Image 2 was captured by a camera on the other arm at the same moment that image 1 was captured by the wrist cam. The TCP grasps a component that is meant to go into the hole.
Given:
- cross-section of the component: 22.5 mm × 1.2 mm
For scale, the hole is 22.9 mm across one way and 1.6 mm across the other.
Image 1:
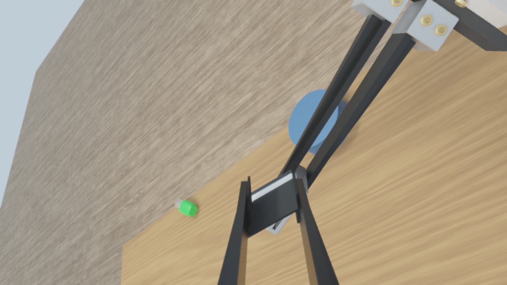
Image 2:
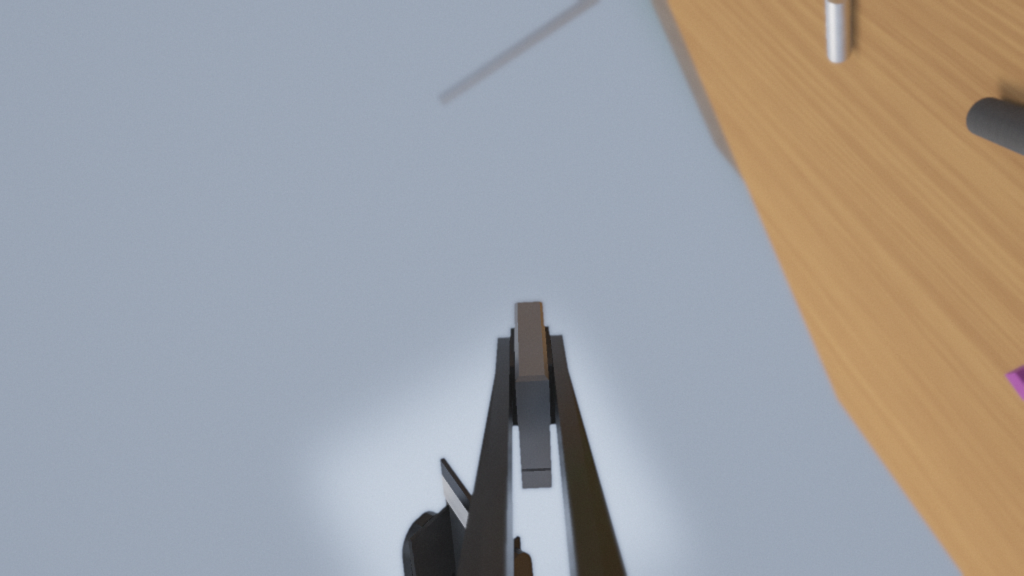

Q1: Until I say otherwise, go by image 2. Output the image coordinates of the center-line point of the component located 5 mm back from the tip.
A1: [464, 506]

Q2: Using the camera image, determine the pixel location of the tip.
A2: [463, 487]

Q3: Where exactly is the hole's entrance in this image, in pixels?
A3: [535, 444]

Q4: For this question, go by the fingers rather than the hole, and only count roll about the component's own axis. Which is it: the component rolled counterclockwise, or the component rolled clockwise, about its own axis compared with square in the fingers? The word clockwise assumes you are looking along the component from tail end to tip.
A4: Counterclockwise

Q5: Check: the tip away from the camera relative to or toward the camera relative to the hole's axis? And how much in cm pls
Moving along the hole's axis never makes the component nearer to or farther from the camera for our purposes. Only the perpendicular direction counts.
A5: 0.89 cm toward

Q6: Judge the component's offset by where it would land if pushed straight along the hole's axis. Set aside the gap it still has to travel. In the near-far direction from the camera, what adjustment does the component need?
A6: Move it farther from the camera.

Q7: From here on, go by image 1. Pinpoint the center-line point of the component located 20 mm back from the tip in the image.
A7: [270, 203]

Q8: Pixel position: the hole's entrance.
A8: [286, 211]

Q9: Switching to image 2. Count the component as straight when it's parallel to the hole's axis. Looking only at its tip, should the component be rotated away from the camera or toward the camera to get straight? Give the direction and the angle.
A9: Toward the camera, 5°

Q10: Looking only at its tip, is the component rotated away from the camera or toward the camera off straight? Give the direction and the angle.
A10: Away from the camera, 5°

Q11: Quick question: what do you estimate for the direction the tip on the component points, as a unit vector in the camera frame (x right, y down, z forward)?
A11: [-0.05, -0.90, -0.43]

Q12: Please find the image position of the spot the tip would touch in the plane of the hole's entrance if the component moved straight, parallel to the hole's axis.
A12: [462, 479]

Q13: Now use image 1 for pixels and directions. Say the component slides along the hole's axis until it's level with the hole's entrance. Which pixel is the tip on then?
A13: [270, 180]

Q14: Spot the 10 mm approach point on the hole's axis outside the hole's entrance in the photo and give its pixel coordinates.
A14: [286, 223]

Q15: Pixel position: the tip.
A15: [270, 182]

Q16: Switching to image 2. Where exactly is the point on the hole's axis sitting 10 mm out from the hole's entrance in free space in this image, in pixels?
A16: [536, 479]

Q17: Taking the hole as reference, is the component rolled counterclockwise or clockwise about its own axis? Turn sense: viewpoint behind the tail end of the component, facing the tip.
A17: Clockwise

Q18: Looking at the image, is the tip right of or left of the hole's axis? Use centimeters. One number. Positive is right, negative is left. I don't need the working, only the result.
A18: -1.55

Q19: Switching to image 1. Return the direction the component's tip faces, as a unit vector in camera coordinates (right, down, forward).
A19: [0.02, -0.31, 0.95]

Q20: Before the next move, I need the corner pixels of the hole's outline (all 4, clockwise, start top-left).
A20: [298, 192], [301, 194], [275, 230], [272, 228]
